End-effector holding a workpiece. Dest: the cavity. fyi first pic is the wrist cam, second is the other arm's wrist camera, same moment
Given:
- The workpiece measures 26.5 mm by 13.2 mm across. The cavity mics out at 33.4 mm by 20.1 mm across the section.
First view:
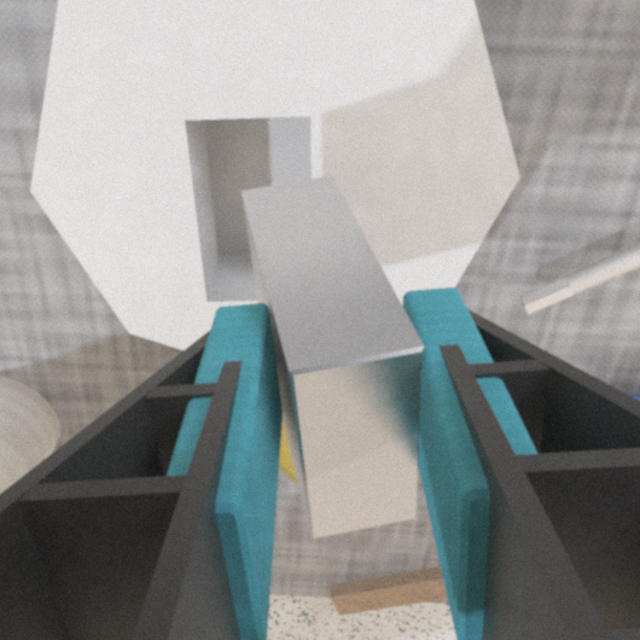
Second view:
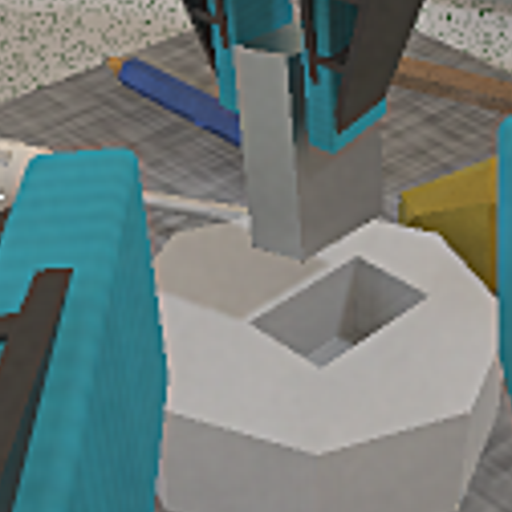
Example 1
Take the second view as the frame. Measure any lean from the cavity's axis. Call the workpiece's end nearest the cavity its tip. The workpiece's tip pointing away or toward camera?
toward
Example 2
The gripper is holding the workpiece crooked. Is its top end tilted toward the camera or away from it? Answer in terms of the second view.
away
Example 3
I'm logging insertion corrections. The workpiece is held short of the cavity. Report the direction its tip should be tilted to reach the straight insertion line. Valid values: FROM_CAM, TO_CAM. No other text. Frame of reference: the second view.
FROM_CAM
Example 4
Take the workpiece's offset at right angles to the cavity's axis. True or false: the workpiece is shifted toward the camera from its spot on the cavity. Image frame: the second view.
False
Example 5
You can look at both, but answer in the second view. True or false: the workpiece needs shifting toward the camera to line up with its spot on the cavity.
True
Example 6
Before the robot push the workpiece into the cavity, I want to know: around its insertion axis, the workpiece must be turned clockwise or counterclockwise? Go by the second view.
Clockwise
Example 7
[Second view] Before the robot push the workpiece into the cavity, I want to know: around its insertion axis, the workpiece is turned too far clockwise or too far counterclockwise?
Too far counterclockwise
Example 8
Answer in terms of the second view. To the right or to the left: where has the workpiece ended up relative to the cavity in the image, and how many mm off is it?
To the left, 5.0 mm
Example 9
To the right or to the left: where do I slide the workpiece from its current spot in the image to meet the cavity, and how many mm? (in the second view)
To the right, 5.0 mm
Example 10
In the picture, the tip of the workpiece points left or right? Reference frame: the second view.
right
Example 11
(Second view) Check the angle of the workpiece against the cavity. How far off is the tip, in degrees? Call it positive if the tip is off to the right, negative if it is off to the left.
+6°
